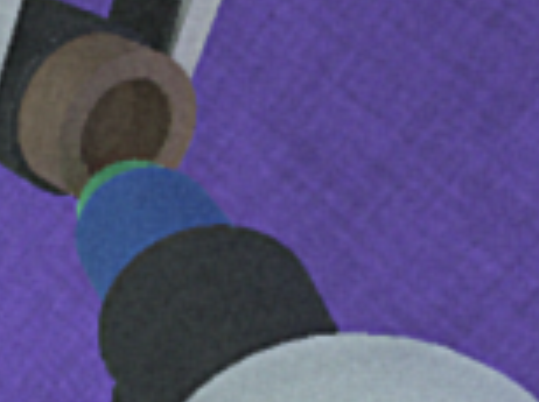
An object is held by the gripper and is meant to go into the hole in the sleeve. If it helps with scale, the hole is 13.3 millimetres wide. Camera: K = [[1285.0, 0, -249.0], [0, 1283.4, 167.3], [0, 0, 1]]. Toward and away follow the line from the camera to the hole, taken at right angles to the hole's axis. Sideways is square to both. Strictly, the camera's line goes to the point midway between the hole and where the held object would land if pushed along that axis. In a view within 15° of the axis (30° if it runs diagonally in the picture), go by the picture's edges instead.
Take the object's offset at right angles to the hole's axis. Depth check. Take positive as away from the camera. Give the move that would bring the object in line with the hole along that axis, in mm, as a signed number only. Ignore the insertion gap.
-4
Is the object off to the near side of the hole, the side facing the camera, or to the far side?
far
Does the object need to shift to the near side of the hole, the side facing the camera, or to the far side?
near
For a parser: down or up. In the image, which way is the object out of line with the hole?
down
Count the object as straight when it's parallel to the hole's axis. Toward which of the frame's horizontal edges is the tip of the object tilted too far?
Toward the top edge
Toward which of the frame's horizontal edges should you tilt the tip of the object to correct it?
Toward the bottom edge
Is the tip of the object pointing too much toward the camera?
No
